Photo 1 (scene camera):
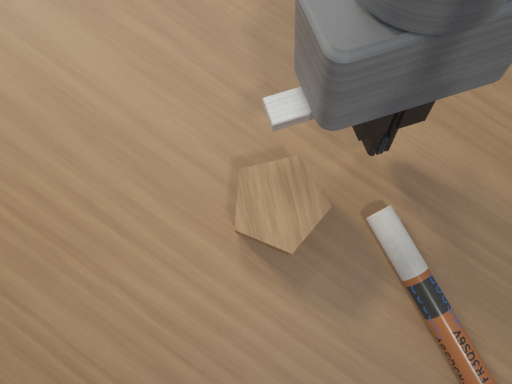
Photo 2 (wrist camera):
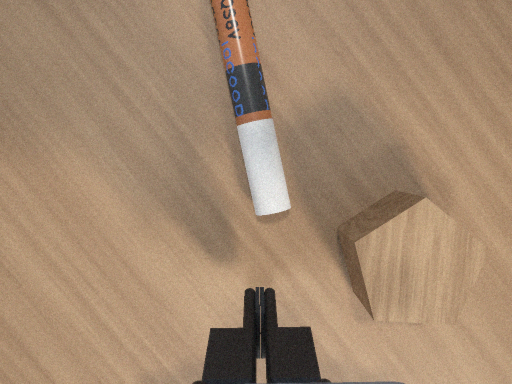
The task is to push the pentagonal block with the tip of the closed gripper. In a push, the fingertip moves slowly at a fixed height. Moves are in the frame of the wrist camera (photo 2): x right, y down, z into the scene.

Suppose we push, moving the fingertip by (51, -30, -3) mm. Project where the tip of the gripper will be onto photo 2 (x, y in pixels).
(382, 239)

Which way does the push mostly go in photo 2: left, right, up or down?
right

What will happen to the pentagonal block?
It slides, and turns clockwise by about 15° (seen from above).

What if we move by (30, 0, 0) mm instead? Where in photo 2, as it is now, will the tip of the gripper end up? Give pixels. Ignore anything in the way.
(330, 308)

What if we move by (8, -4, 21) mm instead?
(277, 287)
